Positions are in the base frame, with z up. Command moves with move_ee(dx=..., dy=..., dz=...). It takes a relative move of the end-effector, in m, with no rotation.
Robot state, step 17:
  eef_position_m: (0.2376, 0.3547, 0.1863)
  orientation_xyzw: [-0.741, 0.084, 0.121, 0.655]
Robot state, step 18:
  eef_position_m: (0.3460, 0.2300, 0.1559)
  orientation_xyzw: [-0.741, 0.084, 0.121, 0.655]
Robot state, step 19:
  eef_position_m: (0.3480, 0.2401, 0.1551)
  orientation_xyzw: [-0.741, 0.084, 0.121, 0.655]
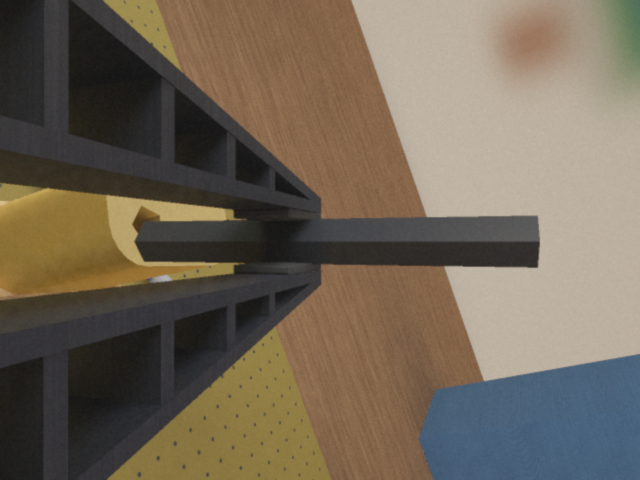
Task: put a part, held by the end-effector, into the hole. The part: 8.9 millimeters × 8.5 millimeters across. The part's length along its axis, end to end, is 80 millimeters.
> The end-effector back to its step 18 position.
move_ee(dx=-0.0020, dy=-0.0101, dz=0.0008)
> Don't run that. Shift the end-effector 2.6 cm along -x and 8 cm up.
move_ee(dx=-0.0260, dy=0.0000, dz=0.0800)
